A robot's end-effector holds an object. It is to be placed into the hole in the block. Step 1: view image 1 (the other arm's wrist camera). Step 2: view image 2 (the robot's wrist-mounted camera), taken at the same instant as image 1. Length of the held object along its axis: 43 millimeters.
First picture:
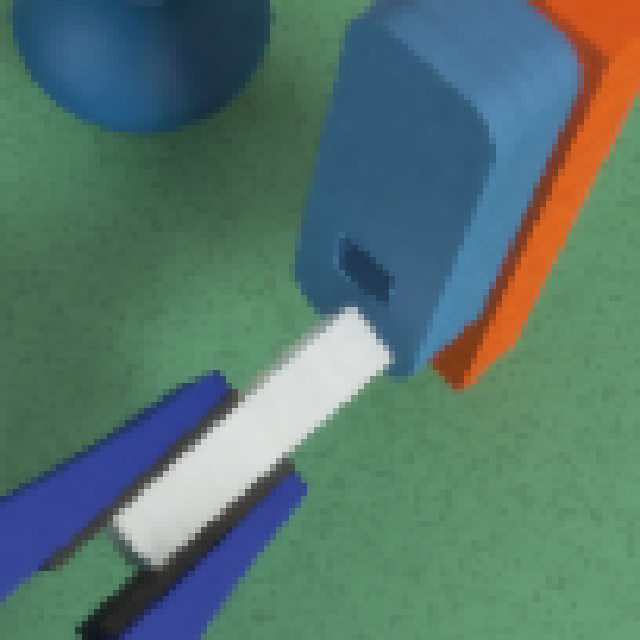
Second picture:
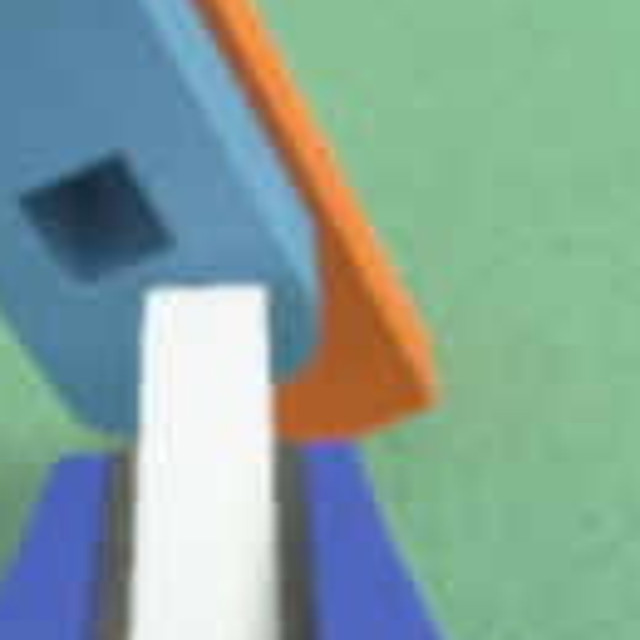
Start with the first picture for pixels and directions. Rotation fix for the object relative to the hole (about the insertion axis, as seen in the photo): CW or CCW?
CCW

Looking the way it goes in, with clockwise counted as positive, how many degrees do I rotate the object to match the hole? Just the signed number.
-24

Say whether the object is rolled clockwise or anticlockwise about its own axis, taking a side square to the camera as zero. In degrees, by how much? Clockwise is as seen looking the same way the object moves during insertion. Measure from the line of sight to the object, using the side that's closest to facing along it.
Unclear from this view: somewhere between 50 degrees clockwise and 5 degrees clockwise. I'd look again from closer, or from another side.

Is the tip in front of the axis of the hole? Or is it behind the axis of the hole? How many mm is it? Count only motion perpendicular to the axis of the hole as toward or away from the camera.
10.3 mm behind

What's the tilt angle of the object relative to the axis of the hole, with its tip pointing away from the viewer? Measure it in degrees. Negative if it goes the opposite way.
0
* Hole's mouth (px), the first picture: (362, 271)
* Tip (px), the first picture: (361, 335)
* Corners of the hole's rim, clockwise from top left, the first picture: (341, 230), (393, 278), (382, 311), (332, 264)
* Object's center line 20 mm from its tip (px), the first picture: (251, 431)
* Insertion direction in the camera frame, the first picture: [0.73, -0.63, 0.26]
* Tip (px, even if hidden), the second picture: (208, 333)
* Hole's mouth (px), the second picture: (96, 225)
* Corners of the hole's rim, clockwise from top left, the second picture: (12, 201), (120, 151), (179, 248), (74, 294)
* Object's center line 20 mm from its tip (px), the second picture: (209, 497)
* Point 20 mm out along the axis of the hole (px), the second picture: (83, 381)
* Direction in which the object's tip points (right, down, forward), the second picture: [-0.05, -0.65, 0.76]
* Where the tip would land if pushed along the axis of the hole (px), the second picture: (208, 323)
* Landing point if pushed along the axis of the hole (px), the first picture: (368, 328)
